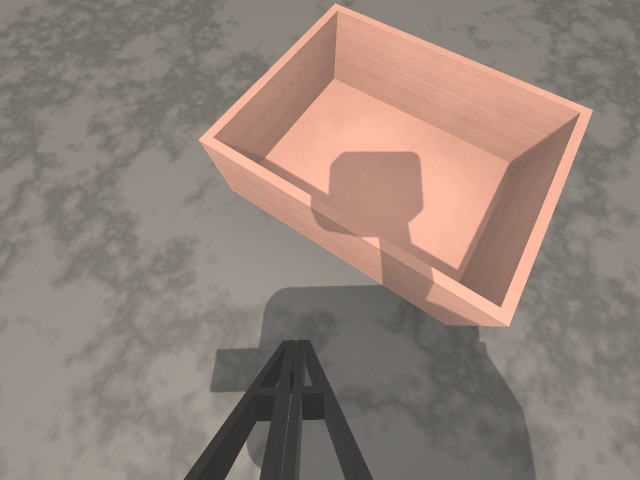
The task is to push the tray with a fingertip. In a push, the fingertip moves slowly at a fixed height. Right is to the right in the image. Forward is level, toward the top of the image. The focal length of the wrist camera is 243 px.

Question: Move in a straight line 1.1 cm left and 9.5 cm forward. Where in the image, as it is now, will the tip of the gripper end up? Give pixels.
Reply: [282, 155]

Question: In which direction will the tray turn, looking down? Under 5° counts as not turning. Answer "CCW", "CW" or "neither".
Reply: CW
